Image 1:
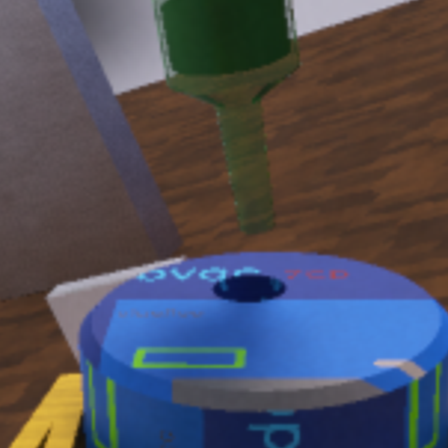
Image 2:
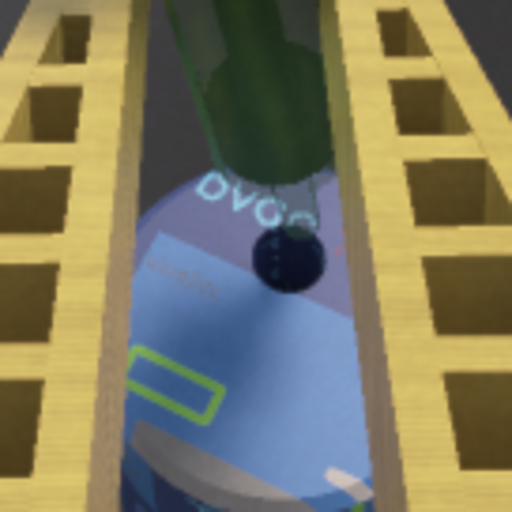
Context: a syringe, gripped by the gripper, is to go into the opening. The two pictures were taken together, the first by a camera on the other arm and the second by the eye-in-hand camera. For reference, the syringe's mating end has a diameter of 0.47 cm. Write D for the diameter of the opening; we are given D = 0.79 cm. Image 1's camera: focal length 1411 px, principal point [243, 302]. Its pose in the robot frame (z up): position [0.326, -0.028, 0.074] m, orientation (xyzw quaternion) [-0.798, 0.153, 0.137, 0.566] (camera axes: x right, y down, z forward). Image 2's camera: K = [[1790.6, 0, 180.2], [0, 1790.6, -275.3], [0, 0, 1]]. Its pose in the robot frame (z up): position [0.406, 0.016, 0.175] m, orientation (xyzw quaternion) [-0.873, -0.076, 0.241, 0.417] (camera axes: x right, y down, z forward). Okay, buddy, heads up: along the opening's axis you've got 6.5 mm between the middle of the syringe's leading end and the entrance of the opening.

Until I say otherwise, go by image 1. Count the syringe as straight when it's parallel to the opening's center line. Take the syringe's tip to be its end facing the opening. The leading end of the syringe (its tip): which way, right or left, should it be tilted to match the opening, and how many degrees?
Left, 7°

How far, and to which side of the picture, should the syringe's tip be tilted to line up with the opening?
7° to the left
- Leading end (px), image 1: [257, 226]
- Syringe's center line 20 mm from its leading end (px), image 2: [276, 121]
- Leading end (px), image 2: [302, 223]
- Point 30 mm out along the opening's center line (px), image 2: [291, 107]
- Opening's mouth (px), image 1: [249, 288]
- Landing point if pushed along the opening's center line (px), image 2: [301, 252]
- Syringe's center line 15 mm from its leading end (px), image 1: [236, 90]
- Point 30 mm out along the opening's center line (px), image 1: [244, 6]
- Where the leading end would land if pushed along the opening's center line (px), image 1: [258, 284]

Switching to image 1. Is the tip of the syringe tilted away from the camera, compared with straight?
Yes
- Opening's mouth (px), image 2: [288, 258]
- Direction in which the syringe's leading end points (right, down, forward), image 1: [0.15, 0.89, 0.43]

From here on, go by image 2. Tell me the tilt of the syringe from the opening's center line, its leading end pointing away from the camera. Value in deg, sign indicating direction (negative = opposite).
0

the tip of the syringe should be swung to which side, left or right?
left

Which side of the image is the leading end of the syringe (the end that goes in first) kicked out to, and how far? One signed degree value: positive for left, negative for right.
-8°
